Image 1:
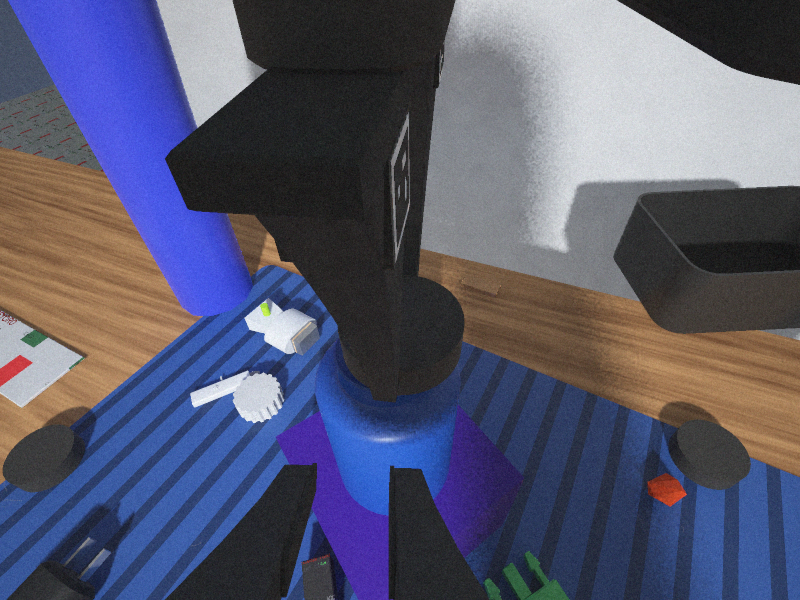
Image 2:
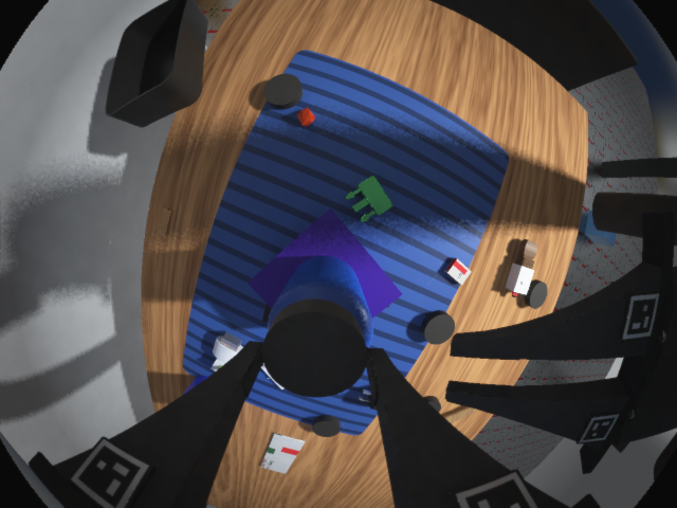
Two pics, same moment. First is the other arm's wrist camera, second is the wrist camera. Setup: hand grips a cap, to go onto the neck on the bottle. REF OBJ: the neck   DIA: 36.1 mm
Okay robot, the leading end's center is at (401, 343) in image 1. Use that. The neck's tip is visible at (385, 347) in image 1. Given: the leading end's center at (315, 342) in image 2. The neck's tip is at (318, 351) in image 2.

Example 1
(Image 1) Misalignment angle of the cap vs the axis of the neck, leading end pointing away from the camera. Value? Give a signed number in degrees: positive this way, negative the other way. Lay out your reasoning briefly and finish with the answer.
If it were straight, the cap would be seen about 39° from end-on
It's seen about 37° from end-on
Its tail end leans 39 - 37 = 2° closer to the camera, so its leading end points farther from the camera
Answer: 2
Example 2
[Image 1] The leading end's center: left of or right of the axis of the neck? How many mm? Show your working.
Leading end at (401, 343), neck at (385, 347)
Gap along the axis ≈ 1.5 mm
Pushed straight on, it lands at (401, 346)
Its miss has a component of 16.9 px right
Scale that way ≈ 2.87 px/mm
Offset = 16.9 / 2.87 = 5.9 mm
Answer: Right, 5.9 mm
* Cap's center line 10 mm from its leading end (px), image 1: (401, 324)
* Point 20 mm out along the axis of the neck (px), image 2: (315, 379)
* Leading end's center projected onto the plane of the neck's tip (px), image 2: (315, 340)
